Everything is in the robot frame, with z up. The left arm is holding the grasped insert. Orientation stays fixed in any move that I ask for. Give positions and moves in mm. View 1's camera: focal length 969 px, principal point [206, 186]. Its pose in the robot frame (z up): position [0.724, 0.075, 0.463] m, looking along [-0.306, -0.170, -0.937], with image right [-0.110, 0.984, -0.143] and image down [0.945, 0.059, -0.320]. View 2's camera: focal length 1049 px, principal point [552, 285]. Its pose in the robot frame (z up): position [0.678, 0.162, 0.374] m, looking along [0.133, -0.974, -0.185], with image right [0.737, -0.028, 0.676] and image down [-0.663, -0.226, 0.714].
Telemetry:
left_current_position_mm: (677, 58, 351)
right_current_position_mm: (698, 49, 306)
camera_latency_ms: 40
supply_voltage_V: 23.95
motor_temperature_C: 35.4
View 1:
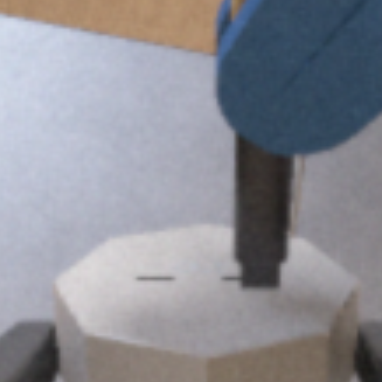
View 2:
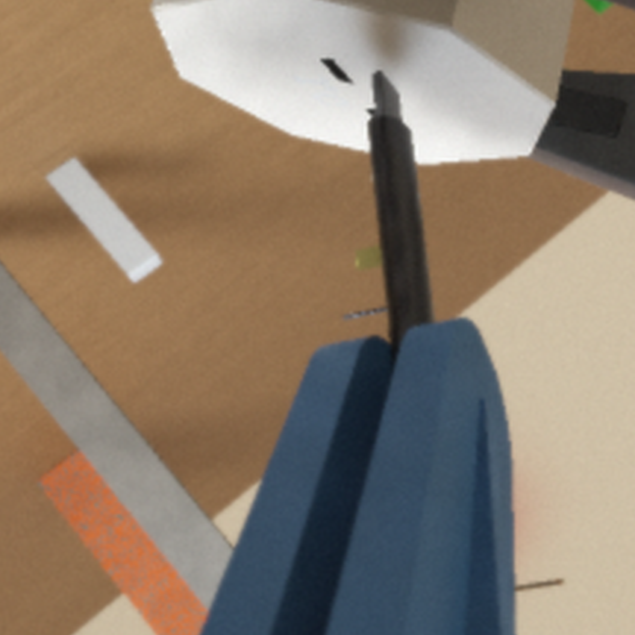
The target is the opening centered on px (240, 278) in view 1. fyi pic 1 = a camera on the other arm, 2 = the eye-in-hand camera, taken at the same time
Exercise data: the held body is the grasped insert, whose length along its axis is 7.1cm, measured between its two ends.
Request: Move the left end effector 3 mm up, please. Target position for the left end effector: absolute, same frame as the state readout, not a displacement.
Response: (677, 58, 354)
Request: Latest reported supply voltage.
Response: 23.95 V
